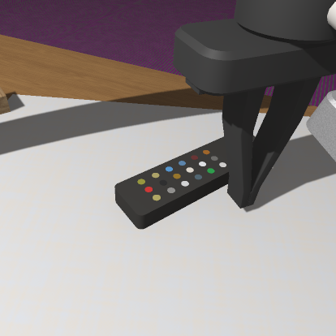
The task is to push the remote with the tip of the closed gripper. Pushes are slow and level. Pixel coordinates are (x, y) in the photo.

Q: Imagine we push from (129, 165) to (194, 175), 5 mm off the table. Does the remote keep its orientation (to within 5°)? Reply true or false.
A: false
